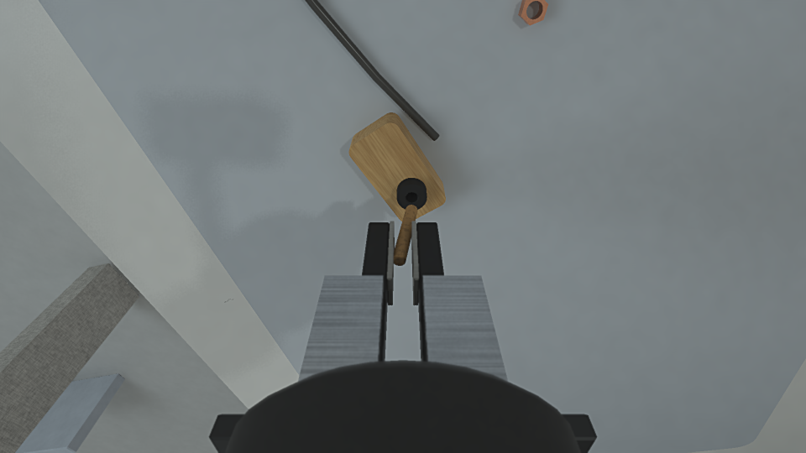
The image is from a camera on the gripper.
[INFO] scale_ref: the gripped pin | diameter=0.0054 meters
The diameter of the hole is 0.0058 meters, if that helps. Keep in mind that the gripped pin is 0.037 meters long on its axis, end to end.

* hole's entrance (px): (411, 197)
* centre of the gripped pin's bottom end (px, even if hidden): (411, 209)
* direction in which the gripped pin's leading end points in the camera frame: [0.16, -0.57, 0.81]
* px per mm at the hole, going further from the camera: 1.7
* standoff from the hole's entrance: 14.8 mm
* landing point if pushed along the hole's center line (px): (411, 193)
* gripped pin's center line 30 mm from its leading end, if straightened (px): (413, 250)
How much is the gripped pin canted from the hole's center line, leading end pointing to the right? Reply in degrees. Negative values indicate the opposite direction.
9
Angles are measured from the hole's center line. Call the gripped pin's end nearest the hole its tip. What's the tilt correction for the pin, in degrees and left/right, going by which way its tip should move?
9° left
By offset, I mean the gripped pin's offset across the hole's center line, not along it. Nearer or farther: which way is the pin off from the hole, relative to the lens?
Nearer
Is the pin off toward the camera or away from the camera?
toward the camera
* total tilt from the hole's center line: 9 degrees
